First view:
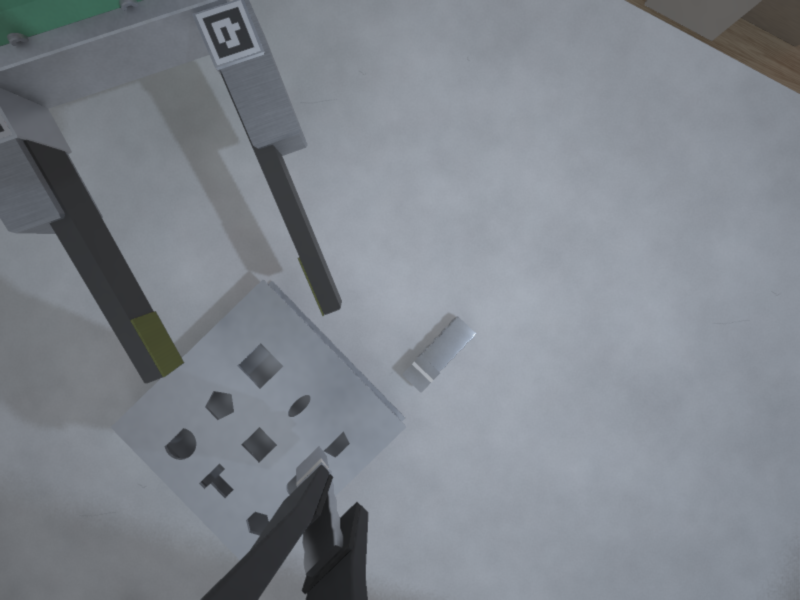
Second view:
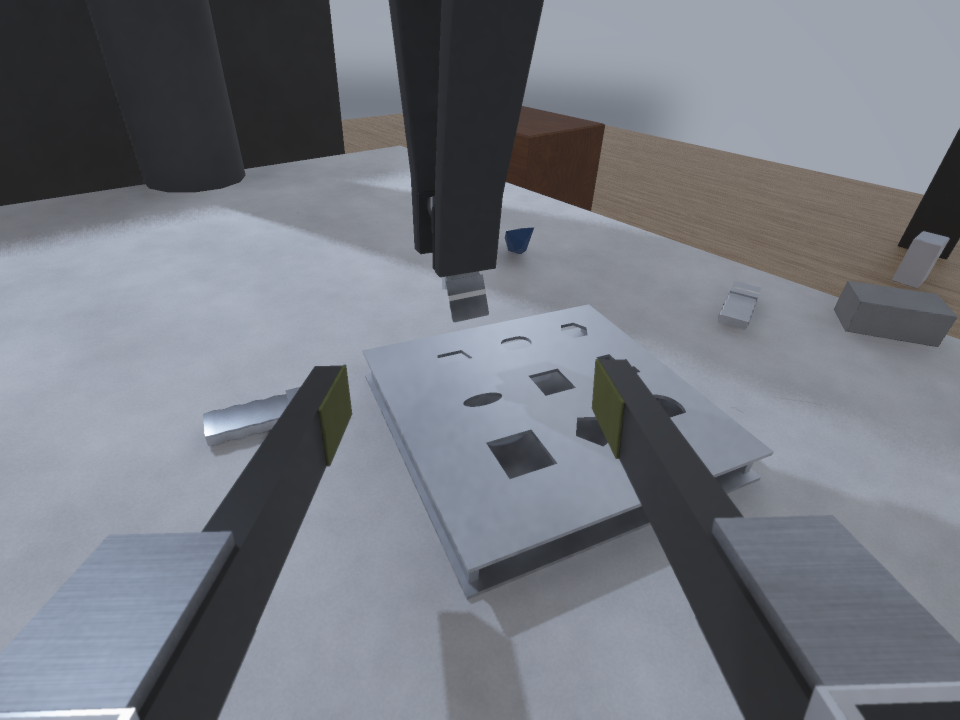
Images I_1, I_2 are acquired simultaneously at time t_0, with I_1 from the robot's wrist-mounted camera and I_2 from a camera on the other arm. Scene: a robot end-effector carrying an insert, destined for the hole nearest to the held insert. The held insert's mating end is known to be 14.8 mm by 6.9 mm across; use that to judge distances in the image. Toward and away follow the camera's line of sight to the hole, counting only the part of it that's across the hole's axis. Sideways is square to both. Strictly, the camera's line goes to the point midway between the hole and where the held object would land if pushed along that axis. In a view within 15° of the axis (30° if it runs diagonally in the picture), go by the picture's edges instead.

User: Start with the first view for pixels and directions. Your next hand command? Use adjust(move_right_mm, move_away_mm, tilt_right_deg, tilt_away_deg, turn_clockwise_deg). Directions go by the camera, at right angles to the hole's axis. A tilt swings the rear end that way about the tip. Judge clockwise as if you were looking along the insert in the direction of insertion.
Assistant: adjust(8.6, 0.6, -24, -9, 0)
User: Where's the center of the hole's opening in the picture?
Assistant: [338, 446]
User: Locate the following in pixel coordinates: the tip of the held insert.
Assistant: [313, 459]
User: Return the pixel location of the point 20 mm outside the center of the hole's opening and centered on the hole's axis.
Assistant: [330, 465]
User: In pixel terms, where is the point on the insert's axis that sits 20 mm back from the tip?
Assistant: [317, 496]
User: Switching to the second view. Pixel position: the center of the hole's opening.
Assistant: [452, 357]
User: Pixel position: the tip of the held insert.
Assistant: [468, 318]
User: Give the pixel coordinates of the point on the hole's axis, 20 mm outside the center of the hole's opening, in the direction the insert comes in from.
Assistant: [453, 315]
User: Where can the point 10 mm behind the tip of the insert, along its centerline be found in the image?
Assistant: [463, 292]
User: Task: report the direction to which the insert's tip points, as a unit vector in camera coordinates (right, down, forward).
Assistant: [0.16, 0.97, 0.20]
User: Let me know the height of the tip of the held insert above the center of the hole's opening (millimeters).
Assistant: 22
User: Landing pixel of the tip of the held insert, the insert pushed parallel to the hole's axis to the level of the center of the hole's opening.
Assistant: [466, 366]
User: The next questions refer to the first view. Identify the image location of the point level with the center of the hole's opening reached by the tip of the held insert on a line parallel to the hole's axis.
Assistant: [323, 438]
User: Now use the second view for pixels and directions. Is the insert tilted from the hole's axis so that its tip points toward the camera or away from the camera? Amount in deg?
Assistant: 23.4 degrees toward
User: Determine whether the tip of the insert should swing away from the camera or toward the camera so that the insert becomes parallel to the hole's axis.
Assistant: Away
